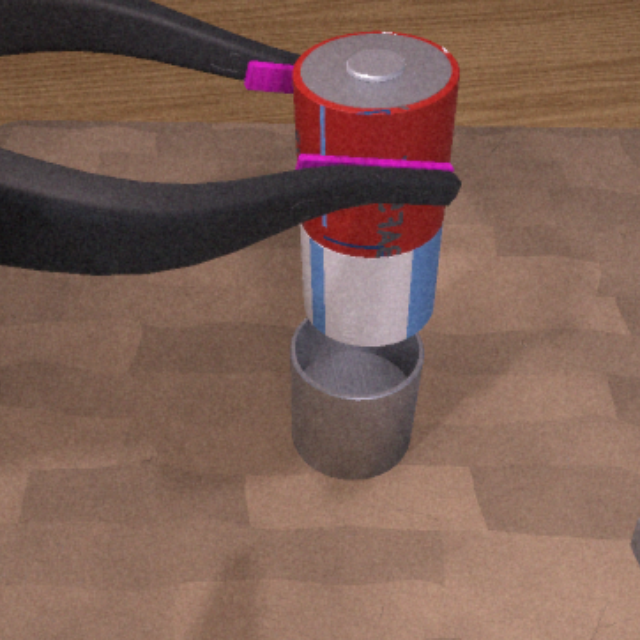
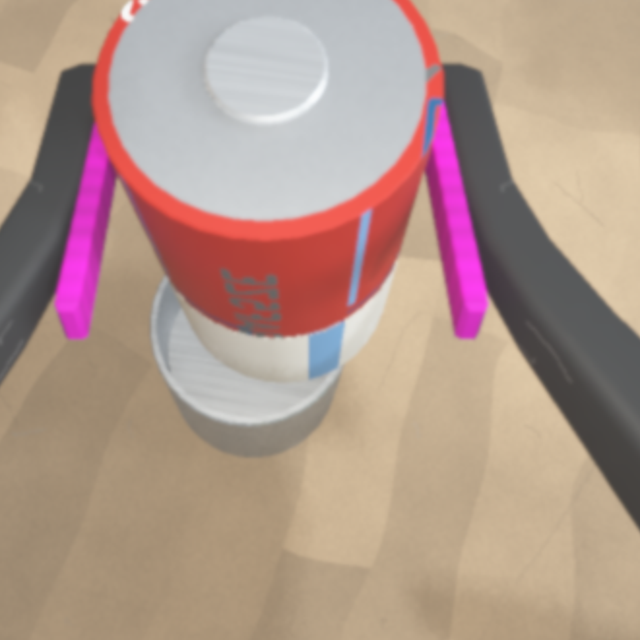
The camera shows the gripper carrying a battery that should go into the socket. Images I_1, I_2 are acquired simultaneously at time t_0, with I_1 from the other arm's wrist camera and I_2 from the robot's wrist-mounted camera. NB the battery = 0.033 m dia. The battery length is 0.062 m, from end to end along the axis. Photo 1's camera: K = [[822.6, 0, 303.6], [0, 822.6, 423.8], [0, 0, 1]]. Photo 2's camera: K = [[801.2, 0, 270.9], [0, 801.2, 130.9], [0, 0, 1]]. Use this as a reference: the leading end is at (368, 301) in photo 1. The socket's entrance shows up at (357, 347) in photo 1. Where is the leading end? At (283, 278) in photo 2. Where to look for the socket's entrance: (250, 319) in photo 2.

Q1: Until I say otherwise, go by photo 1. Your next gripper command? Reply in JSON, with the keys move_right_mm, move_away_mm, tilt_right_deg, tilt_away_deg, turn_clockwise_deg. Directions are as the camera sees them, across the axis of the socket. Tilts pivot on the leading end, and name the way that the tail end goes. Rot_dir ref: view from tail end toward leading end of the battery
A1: {"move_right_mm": -2.2, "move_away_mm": 5.4, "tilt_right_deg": 2, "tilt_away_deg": -2, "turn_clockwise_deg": 0}
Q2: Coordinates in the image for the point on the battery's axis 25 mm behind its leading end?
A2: (371, 220)
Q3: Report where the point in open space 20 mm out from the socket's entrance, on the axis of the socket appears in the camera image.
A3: (360, 294)
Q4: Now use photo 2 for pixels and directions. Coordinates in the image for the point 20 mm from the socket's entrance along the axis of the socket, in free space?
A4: (247, 283)
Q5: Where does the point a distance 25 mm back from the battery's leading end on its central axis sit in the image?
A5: (278, 218)
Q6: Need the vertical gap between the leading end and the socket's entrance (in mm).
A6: 22.8
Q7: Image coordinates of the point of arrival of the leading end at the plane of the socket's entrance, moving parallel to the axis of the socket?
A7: (281, 319)
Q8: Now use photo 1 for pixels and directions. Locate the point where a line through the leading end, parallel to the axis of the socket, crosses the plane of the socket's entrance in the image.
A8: (363, 362)
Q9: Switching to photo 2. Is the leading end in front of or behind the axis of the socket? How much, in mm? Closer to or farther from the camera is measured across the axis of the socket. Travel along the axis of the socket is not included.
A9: 0.3 mm in front
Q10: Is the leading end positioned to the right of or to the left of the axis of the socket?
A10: Right
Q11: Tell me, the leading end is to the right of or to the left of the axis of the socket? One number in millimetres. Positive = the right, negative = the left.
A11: 5.8
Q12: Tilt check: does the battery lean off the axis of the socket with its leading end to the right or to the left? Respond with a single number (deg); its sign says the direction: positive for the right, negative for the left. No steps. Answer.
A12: 2
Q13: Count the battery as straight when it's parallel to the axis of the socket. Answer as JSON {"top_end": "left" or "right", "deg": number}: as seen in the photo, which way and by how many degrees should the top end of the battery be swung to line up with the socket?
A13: {"top_end": "right", "deg": 2}
